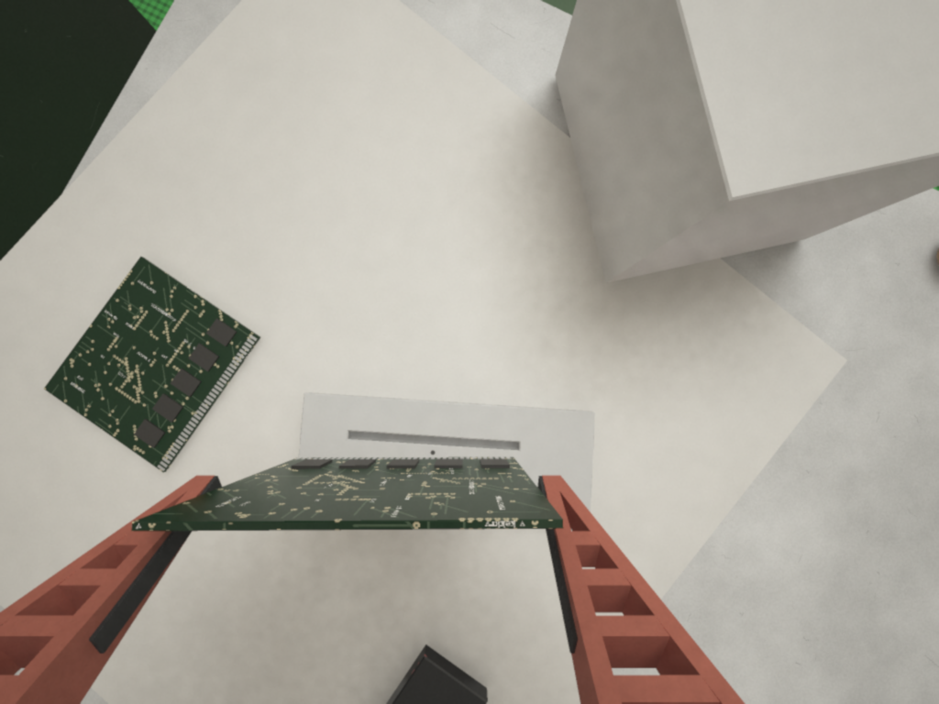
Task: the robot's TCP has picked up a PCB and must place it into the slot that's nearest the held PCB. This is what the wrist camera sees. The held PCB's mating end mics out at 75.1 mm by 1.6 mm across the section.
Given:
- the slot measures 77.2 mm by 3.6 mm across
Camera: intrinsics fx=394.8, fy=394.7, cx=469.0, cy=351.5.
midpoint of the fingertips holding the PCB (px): (379, 481)
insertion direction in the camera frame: [0.00, 0.06, 1.00]
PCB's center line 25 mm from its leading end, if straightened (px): (392, 478)
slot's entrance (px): (433, 440)
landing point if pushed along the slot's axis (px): (419, 440)
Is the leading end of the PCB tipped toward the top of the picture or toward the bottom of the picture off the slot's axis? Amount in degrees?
3° down
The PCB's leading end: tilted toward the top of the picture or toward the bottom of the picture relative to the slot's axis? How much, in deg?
3° down
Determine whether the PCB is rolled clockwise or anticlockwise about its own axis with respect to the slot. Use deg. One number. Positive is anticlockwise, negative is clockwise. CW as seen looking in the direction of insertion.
+4
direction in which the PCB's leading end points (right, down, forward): [-0.02, 0.10, 0.99]
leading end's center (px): (405, 459)
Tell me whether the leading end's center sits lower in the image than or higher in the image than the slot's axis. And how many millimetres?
0.1 mm higher
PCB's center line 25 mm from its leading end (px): (393, 474)
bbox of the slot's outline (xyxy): [347, 431, 519, 450]
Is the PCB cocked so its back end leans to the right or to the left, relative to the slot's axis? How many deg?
1° right
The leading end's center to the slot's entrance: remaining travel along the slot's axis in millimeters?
Unclear when looking along the axis: about 27 to 46 mm. A side view would help.
